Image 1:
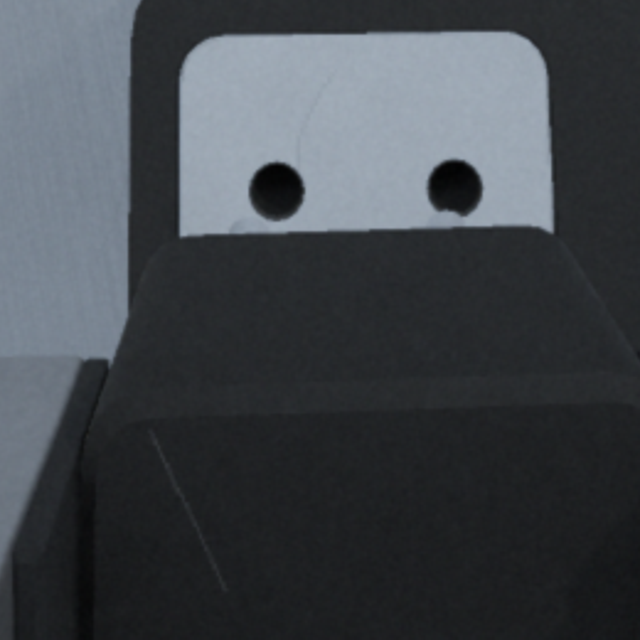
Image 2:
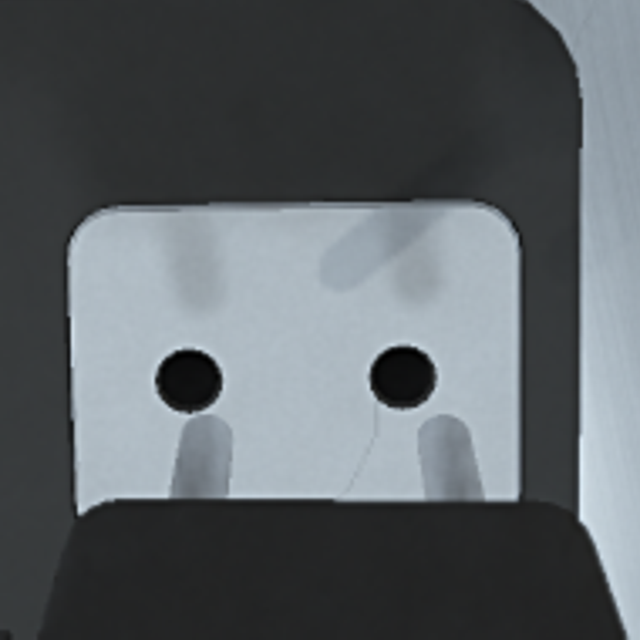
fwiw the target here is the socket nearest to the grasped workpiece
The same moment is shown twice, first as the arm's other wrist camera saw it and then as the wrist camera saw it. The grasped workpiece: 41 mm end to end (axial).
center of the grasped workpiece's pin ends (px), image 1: (347, 235)
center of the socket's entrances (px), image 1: (365, 189)
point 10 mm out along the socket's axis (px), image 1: (369, 228)
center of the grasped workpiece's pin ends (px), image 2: (324, 436)
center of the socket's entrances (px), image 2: (296, 379)
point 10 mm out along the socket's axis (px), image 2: (298, 448)
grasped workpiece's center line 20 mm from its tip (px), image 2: (329, 625)
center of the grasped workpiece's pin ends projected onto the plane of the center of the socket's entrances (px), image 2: (319, 370)
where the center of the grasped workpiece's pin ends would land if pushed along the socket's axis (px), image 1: (346, 197)

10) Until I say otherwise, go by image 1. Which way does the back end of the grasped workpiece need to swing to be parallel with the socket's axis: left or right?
left

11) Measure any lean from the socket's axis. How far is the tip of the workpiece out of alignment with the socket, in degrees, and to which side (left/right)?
1.9 degrees, left

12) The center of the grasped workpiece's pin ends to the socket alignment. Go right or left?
right

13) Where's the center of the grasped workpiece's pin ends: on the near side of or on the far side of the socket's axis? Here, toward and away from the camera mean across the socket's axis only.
far side

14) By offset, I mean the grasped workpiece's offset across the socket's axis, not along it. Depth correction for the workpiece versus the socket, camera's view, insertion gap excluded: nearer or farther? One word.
nearer
